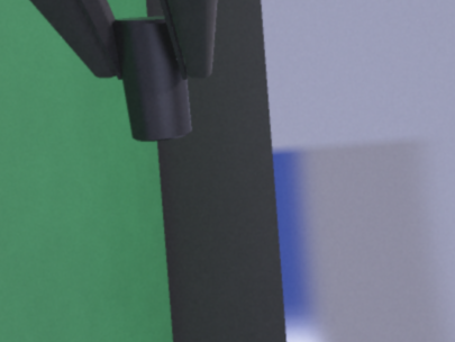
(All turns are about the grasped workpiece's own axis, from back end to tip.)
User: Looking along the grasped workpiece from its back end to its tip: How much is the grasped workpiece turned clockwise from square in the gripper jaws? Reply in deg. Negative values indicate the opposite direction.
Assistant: -22
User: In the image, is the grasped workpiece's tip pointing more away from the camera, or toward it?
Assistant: Away
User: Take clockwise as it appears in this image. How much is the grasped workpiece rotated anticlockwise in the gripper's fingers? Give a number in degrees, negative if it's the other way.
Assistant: 22
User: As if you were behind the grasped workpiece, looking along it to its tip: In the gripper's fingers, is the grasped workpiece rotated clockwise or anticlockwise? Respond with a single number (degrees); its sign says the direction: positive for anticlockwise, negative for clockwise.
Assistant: 22
